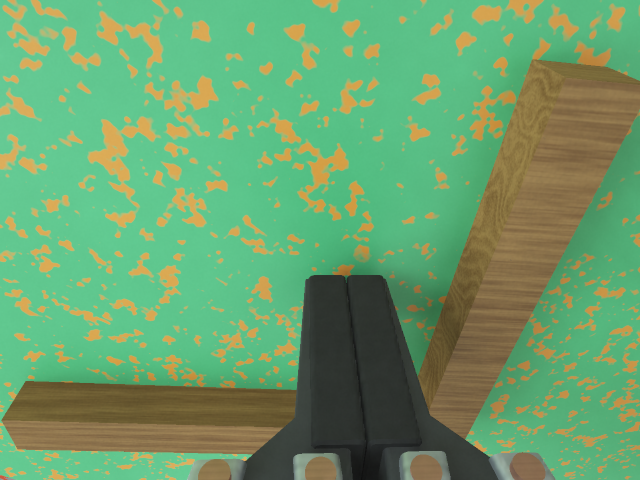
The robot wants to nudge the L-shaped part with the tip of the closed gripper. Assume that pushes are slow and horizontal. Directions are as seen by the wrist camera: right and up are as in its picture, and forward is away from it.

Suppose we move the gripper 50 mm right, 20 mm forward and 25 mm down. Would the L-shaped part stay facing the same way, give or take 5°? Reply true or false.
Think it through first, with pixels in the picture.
The push goes from (343, 309) to (509, 383).
In the picture, it goes mostly right.
The center of mass is at (340, 371).
The push's line passes above the center of mass.
Pushing right, above the center of mass, turns it clockwise.
Answer: false
